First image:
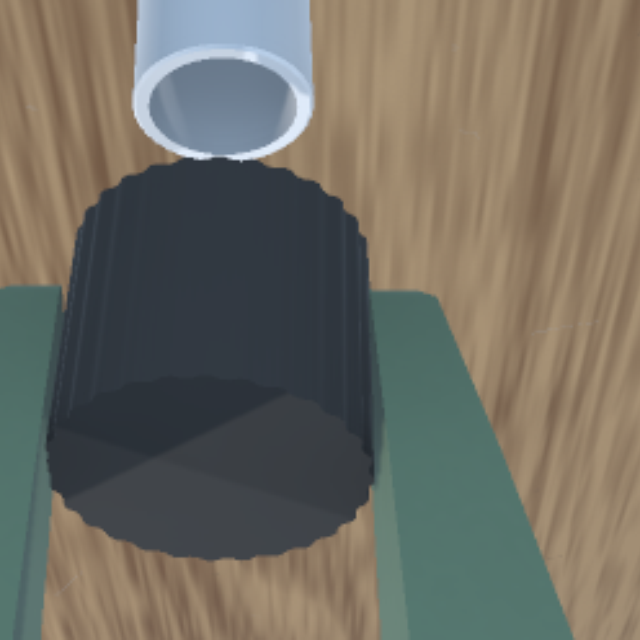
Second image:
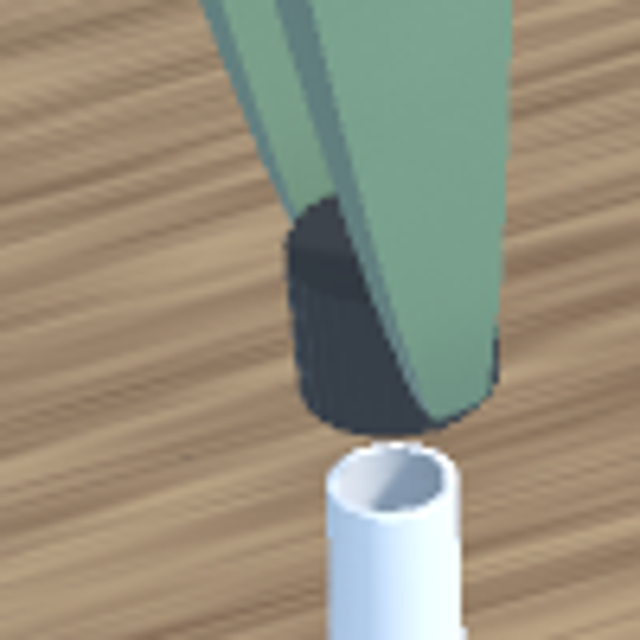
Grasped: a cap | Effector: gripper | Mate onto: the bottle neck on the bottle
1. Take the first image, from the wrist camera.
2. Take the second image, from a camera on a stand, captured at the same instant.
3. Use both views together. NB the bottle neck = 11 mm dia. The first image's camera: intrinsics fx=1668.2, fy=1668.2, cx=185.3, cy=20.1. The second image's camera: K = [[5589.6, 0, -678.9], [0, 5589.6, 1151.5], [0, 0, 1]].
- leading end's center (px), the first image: x=221, y=256
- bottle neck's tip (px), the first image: x=223, y=107
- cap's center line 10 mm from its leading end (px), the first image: x=212, y=405
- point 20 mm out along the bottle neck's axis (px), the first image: x=220, y=399
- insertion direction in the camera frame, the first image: [0.02, -0.72, 0.69]
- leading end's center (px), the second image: x=398, y=375
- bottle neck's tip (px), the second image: x=391, y=479
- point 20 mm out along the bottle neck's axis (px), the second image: x=386, y=280
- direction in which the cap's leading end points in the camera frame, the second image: [0.21, 0.69, 0.70]
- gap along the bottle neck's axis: 10 mm
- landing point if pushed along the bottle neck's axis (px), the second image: x=401, y=476
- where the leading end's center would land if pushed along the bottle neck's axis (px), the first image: x=222, y=116

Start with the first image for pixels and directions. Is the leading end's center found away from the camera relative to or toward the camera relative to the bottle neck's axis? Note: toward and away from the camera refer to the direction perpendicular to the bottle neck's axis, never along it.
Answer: away

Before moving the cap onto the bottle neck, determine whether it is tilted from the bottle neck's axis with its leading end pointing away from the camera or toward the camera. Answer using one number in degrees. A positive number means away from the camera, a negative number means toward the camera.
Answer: 4.3

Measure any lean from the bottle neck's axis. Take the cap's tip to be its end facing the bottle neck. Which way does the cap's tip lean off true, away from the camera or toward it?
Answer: Away

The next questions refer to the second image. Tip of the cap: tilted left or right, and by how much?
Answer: Right by 3.0°

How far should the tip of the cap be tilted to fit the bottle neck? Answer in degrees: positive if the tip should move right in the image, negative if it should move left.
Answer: -3.0°
